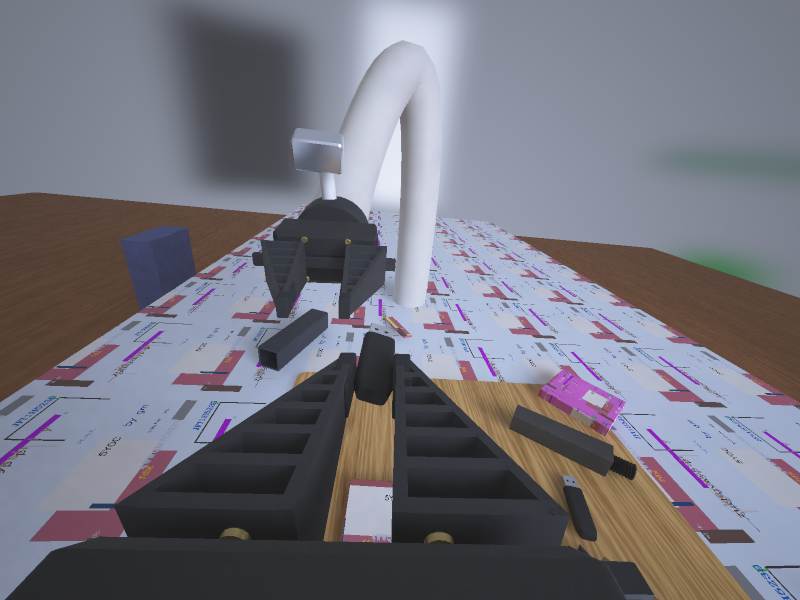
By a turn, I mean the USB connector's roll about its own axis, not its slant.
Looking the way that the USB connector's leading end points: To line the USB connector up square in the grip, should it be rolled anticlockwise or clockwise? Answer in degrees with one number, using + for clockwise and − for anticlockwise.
-19
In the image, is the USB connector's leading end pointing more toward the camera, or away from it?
Away
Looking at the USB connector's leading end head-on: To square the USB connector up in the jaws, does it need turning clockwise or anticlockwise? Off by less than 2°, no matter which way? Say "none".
Clockwise
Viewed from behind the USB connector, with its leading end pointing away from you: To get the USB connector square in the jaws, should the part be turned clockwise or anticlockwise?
Anticlockwise
